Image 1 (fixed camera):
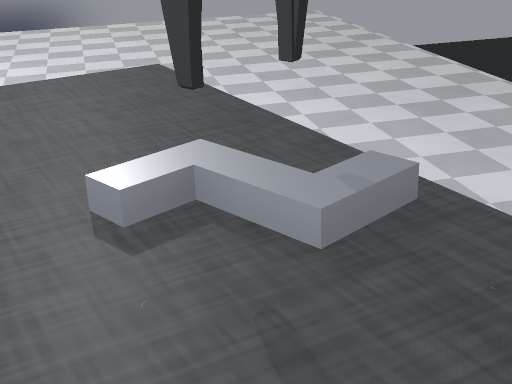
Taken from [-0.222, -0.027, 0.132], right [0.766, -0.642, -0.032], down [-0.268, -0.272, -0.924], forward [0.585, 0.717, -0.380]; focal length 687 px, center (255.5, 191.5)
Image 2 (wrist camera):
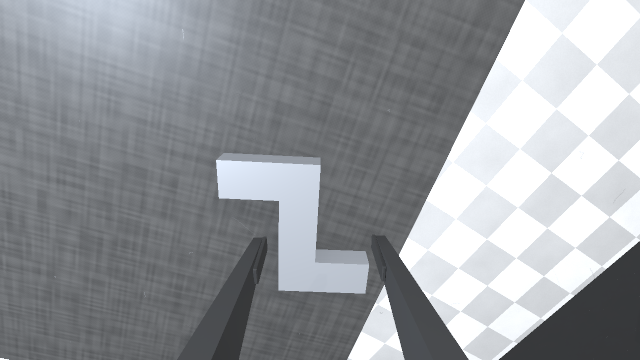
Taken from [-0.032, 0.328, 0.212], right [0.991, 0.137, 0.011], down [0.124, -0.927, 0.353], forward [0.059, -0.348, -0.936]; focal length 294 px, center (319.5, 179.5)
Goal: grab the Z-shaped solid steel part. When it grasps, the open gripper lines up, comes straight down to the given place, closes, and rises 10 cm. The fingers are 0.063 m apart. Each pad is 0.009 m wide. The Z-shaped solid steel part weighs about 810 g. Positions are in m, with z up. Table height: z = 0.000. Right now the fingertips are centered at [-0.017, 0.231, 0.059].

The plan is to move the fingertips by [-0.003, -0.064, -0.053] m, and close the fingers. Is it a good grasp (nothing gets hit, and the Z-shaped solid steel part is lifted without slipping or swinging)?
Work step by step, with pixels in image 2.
Open fingertips: [267, 271] and [341, 270]
Their height above the table: 0.006 m
Way in: a finger hits the Z-shaped solid steel part at [345, 275].
Answer: No

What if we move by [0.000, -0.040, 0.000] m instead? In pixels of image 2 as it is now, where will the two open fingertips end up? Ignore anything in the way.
[262, 295] and [359, 293]

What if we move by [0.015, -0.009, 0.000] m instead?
[290, 257] and [391, 255]

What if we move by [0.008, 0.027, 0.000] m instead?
[285, 204] and [394, 202]

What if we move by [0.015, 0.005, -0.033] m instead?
[296, 213] and [385, 212]

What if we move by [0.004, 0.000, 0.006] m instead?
[272, 249] and [380, 247]

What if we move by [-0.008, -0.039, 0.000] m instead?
[249, 292] and [346, 290]

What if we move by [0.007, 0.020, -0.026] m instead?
[285, 195] and [380, 194]
